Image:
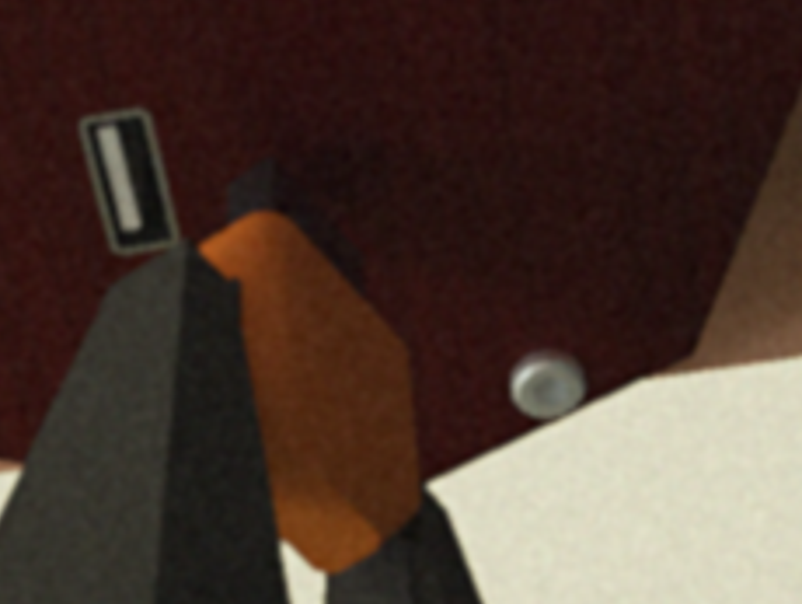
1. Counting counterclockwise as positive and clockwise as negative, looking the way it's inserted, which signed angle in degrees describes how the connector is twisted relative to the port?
27°
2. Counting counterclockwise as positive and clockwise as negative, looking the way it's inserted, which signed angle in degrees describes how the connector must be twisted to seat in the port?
-27°
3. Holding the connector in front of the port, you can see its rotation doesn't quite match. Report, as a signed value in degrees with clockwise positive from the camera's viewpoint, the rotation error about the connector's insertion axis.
-27 degrees
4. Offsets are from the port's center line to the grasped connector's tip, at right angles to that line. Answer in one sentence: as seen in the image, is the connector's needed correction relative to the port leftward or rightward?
Its needed correction is leftward.
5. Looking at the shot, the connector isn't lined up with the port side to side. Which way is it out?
Right
